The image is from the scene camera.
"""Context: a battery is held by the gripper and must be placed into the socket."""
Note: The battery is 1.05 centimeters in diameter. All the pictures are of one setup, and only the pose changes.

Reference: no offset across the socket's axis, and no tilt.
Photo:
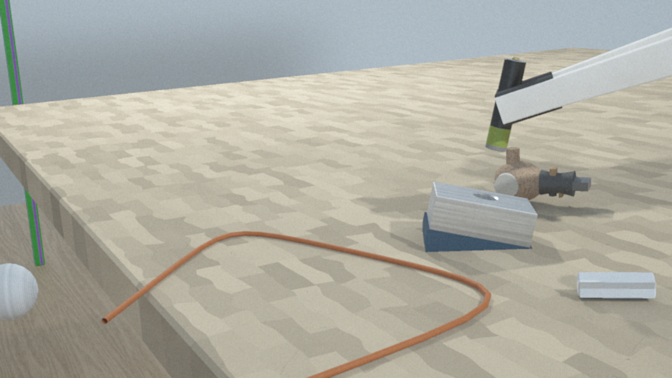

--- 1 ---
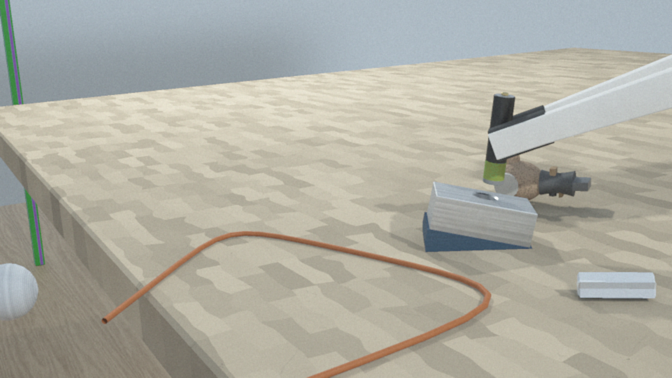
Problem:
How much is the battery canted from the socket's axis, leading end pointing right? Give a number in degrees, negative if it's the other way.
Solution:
5
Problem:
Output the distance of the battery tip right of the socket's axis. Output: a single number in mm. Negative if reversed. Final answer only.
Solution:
2.3
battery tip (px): (492, 182)
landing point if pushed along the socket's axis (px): (490, 195)

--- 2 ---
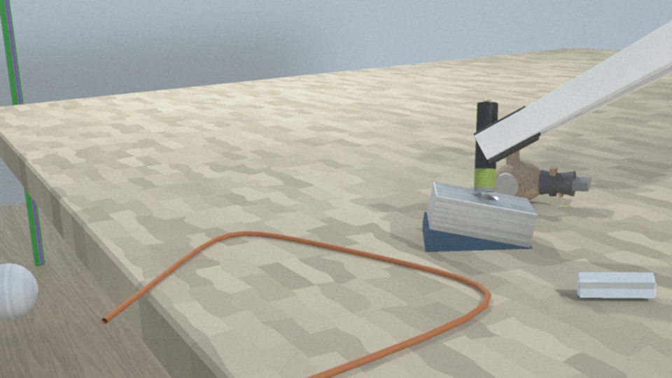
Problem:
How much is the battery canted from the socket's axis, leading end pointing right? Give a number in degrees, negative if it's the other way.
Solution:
10
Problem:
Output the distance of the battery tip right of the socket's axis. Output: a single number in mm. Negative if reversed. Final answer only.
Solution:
-0.8
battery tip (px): (484, 192)
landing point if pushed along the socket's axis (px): (483, 197)

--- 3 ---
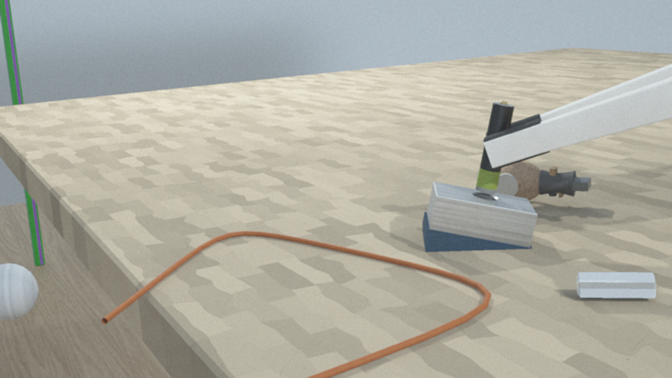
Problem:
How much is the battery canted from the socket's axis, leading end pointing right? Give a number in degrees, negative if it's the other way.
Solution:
1
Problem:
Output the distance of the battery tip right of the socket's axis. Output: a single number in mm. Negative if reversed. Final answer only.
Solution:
-0.3
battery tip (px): (485, 191)
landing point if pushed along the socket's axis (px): (484, 195)

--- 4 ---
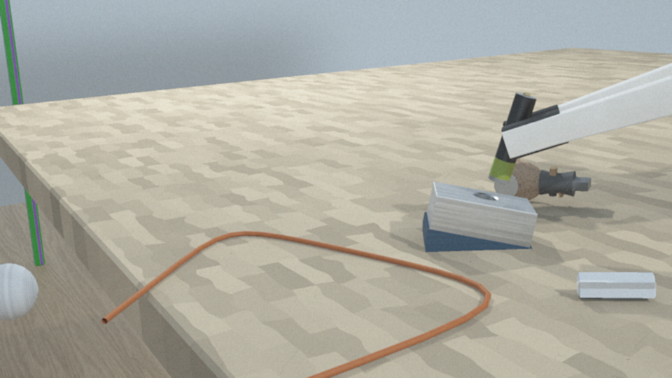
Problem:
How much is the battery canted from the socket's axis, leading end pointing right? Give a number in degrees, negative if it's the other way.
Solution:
-5
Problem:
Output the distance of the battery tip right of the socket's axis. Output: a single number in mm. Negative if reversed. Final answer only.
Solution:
4.6
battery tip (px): (498, 181)
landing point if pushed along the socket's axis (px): (494, 198)

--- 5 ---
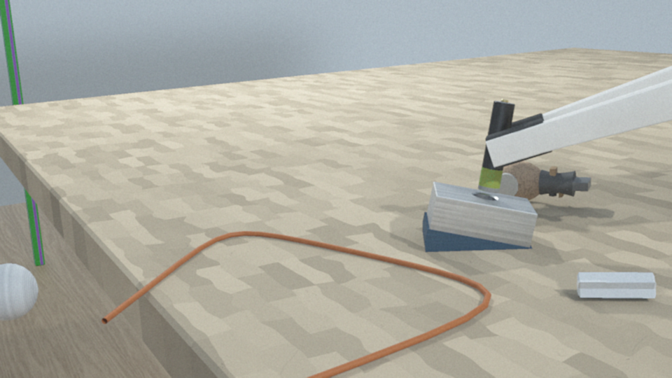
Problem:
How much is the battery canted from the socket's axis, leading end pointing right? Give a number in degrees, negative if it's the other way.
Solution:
2
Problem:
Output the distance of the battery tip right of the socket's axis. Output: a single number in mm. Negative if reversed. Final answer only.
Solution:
0.9
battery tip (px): (488, 190)
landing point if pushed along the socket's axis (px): (486, 197)

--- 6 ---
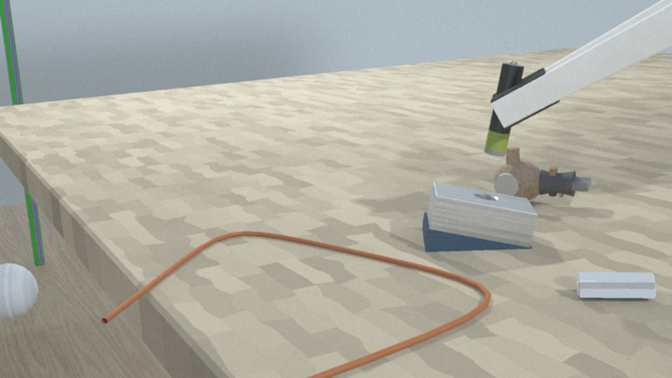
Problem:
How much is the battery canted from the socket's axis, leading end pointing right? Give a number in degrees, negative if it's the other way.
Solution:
1
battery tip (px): (494, 153)
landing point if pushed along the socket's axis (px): (484, 197)

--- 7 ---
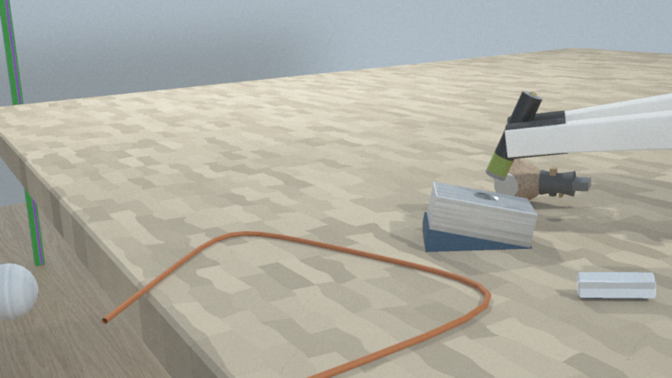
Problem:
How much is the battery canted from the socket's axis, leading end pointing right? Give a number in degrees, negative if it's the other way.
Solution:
-12
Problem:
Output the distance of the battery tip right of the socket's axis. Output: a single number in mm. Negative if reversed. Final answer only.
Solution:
2.5
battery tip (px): (494, 176)
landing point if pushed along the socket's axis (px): (490, 196)
